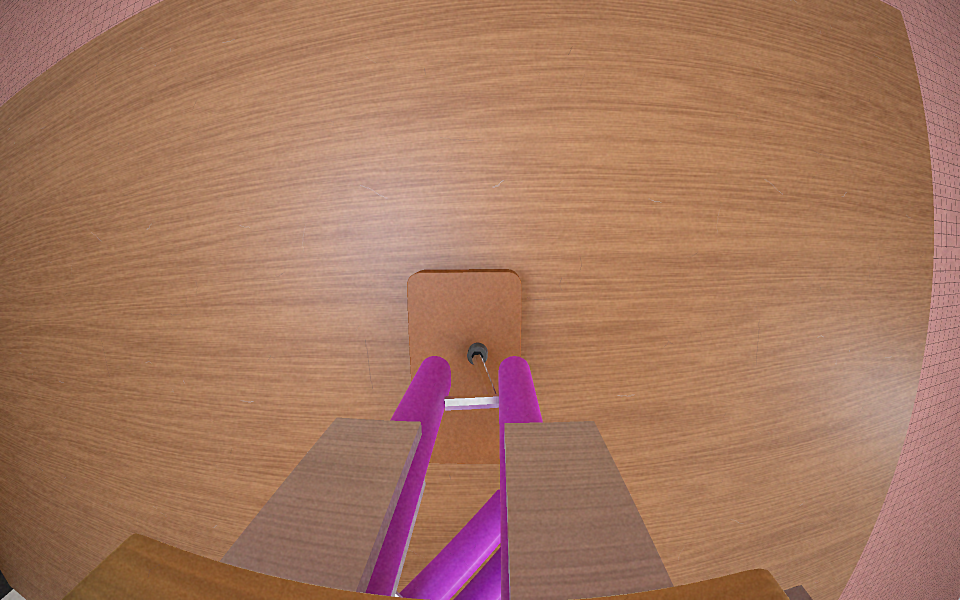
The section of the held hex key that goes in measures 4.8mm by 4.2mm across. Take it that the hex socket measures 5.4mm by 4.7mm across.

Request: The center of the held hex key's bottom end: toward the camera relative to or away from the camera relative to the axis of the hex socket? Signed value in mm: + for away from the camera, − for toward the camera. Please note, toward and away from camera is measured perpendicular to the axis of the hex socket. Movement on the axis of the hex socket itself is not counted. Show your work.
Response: Tip at x=477, y=359, hex socket at x=477, y=356
Gap along the axis ≈ 3.7 mm
Pushed straight in, it lands at x=477, y=356
Its miss has a component of 0.3 px away from the camera
Scale that way ≈ 2.14 px/mm
Offset = 0.3 / 2.14 = 0.1 mm
=> +0.1
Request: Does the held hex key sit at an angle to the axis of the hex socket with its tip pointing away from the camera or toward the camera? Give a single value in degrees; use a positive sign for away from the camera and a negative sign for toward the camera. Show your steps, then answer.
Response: Tip at x=477, y=359
30 mm back along its center line: x=486, y=384
If it were straight, that would be at x=473, y=382
The difference has a component of 0.1 px away from the camera
At about 2.52 px/mm, that's 0.1 / 2.52 = 0.0 mm
Its tail end leans asin(0.0 / 30) = 0° that way
=> 0
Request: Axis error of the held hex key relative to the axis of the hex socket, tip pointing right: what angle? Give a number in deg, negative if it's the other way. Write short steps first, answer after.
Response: Tip at x=477, y=359
30 mm back along its center line: x=486, y=384
If it were straight, that would be at x=473, y=382
The difference has a component of 12.4 px right
At about 2.7 px/mm, that's 12.4 / 2.7 = 4.6 mm
Its tail end leans asin(4.6 / 30) = 9° that way, so its tip points left
=> -9
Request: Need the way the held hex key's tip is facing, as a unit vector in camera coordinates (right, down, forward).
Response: [-0.12, -0.18, 0.98]
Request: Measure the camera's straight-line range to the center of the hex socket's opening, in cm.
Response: 19.0 cm
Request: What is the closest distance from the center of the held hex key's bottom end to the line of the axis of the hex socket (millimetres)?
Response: 0.2 mm
